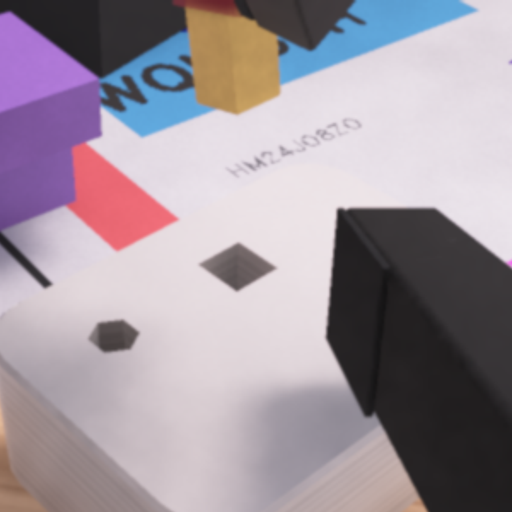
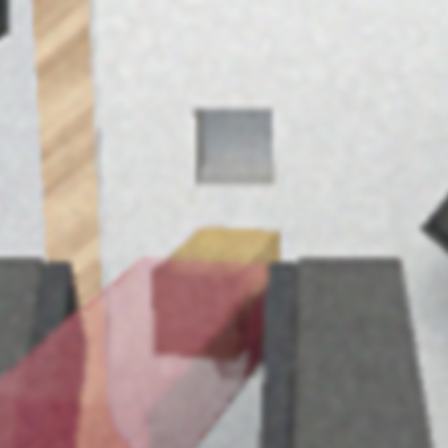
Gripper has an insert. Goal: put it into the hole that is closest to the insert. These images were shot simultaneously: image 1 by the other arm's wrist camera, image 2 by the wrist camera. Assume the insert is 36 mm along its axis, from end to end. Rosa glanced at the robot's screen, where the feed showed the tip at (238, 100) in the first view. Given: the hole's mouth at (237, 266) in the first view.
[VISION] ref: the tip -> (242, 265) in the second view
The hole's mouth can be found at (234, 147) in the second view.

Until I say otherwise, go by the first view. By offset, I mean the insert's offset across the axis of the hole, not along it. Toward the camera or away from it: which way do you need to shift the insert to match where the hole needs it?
Away
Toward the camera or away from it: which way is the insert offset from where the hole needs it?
Toward
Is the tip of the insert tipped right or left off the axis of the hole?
right
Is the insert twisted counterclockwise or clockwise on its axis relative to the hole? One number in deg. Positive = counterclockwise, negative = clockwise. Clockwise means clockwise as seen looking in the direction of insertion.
0.0
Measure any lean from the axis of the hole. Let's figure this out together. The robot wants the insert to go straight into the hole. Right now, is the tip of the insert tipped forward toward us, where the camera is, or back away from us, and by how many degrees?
Forward toward us, 8.4 degrees.
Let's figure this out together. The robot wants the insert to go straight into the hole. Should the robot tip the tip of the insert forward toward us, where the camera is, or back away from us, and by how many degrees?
Back away from us, 8.4 degrees.
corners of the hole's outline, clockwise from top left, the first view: (197, 264), (238, 241), (278, 268), (236, 292)
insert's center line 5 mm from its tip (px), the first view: (233, 47)
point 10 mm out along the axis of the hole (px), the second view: (226, 175)
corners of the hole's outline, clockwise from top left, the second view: (194, 108), (273, 108), (274, 185), (196, 185)
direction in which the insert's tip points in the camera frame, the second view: [0.25, -0.33, 0.91]
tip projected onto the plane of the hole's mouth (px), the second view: (259, 188)
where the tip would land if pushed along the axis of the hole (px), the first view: (227, 287)
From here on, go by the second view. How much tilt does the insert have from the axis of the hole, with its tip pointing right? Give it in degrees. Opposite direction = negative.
11.8
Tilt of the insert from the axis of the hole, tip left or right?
right
